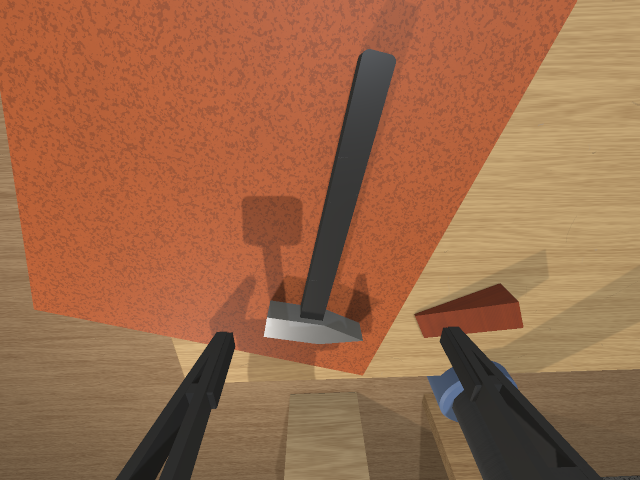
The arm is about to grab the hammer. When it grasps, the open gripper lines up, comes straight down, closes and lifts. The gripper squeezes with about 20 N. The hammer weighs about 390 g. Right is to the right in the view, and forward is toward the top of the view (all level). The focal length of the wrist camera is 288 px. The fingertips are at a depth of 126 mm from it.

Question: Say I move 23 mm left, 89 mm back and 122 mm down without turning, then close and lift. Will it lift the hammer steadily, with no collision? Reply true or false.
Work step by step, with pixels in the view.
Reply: Open fingertips: (253, 310) and (347, 308)
Their height above the table: 12 mm
Way in: clear.
The fingers overlap it by 12 mm from their tips.
Width at the pads: 54 mm
Once gripped, the pads press on it about 10° from head-on.
Weight: about 390 g
Center of mass: (309, 311), 18 mm horizontally from the middle of where it's gripped
The pads can hold that.
Answer: true
